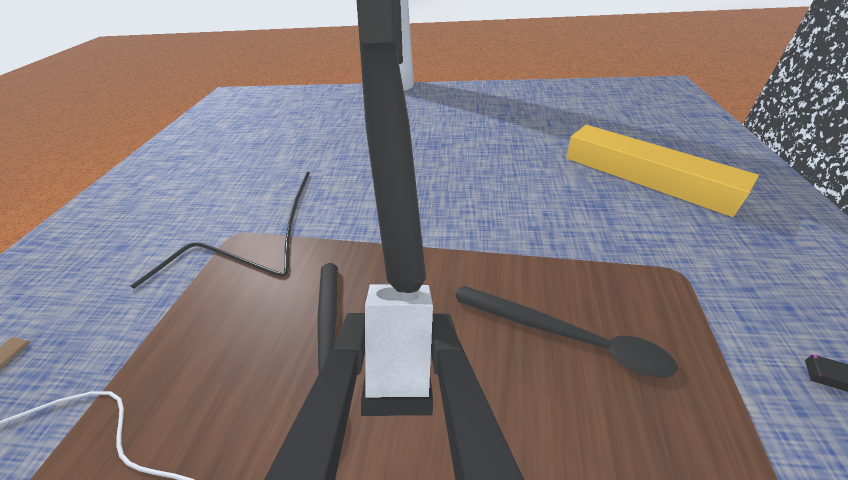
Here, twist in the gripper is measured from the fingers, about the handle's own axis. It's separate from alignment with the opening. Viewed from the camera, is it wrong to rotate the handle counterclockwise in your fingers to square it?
No

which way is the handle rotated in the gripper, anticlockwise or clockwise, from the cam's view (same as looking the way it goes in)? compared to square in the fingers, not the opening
clockwise

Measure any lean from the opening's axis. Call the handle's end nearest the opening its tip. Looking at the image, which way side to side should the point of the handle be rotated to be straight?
Left

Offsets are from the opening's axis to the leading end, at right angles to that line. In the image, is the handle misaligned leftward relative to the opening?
No

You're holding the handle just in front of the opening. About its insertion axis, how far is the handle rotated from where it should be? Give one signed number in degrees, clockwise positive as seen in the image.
+28.9°

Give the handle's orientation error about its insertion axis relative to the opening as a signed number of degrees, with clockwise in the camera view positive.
28.9°

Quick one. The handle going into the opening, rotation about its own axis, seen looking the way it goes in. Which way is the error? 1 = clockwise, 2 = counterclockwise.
1
